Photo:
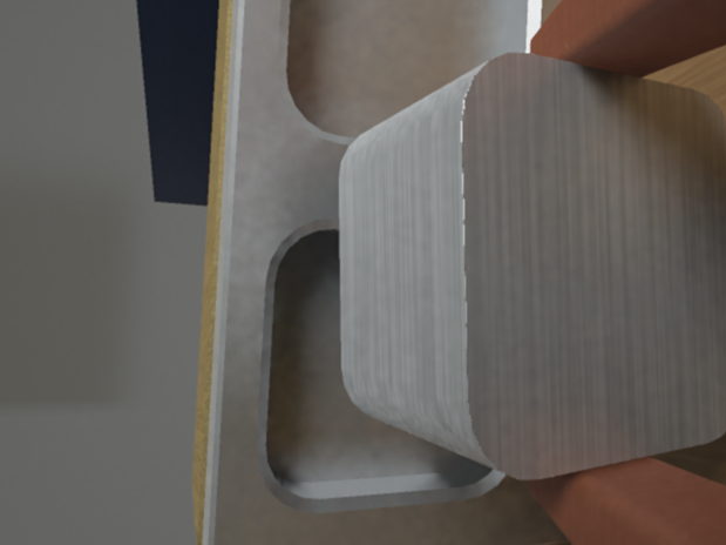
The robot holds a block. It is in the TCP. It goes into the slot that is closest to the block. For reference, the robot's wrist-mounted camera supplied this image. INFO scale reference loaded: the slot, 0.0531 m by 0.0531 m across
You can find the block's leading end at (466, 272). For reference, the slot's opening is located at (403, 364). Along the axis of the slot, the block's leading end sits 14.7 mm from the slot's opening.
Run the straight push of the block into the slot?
No. Tilt the block's rear end 4 deg toward the bottom of the picture and 7 deg nearer to the camera, pivoting on its leading end. Twist it 3 deg clockwise, as seen from its rear end. Move the block 19.9 mm toward the bottom of the picture and 2.3 mm nearer to the camera. Then slide it straight in.
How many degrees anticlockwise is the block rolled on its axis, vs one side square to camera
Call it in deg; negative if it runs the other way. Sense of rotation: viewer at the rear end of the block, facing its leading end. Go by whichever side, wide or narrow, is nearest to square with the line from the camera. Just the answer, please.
-3
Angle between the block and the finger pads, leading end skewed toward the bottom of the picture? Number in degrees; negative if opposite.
+3
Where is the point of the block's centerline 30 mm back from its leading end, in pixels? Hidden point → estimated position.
(591, 265)
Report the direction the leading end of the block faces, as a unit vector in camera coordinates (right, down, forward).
[-0.46, 0.04, 0.89]
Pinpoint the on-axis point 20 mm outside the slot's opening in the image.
(445, 383)
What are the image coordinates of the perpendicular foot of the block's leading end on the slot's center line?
(433, 377)
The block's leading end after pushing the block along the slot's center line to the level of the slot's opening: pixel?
(433, 271)
